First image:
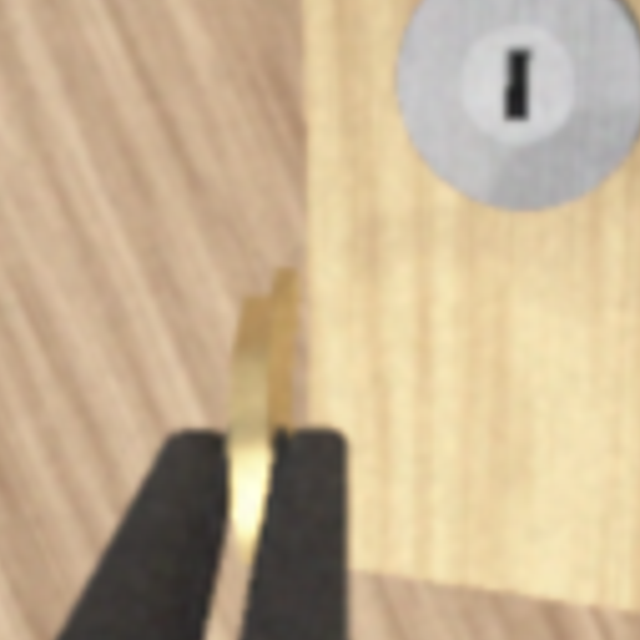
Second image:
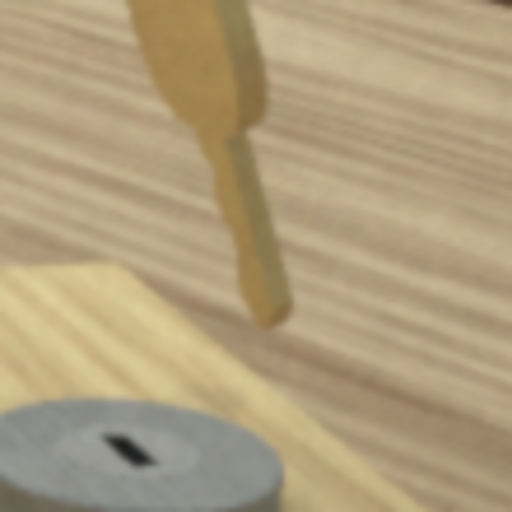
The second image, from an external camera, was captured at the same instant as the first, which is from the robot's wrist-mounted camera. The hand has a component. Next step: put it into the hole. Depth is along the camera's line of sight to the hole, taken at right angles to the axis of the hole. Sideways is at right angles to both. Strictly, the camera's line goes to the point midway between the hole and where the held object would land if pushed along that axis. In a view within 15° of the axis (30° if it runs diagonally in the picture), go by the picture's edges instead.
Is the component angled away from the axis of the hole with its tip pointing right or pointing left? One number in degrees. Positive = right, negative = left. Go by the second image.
20
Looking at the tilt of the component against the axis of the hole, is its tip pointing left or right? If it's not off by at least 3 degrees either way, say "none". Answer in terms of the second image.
right
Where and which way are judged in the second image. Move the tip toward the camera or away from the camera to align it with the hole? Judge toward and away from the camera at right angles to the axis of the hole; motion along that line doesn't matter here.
toward
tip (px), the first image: (290, 288)
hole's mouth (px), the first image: (517, 84)
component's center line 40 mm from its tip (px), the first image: (261, 442)
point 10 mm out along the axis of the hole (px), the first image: (496, 95)
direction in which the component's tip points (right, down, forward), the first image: [-0.02, -0.40, 0.92]
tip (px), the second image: (273, 323)
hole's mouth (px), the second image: (129, 451)
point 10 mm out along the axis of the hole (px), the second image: (138, 358)
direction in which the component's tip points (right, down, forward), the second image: [0.27, 0.93, 0.25]
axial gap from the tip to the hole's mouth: 2.5 mm
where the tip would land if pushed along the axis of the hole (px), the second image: (271, 344)
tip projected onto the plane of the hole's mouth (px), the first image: (297, 284)
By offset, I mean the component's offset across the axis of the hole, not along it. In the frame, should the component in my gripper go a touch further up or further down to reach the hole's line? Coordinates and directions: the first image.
up
